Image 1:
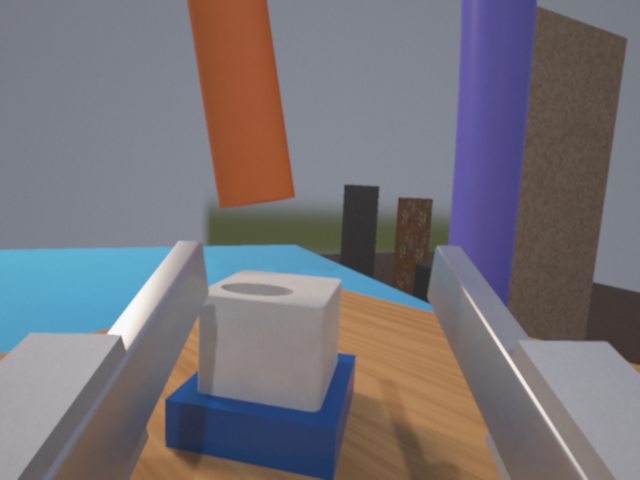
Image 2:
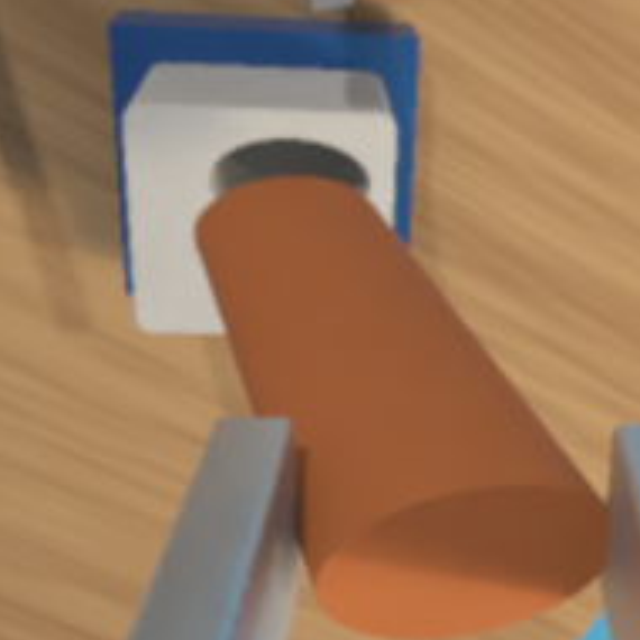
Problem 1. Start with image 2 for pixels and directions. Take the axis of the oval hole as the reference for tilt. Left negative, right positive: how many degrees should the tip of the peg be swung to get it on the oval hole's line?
11°
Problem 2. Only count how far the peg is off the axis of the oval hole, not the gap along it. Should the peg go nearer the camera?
No
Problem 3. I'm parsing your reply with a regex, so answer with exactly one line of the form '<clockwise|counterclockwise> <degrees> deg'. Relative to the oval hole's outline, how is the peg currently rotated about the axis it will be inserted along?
counterclockwise 3 deg
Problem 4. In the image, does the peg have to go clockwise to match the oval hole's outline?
Yes.
